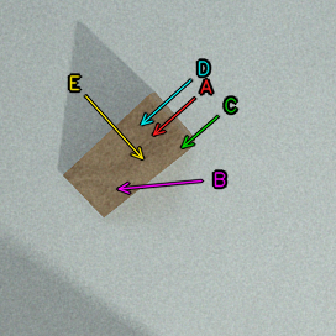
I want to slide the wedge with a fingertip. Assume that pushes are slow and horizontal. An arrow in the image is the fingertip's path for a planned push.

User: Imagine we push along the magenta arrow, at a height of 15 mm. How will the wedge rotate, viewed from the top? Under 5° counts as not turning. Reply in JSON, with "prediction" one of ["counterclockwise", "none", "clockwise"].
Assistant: {"prediction": "clockwise"}
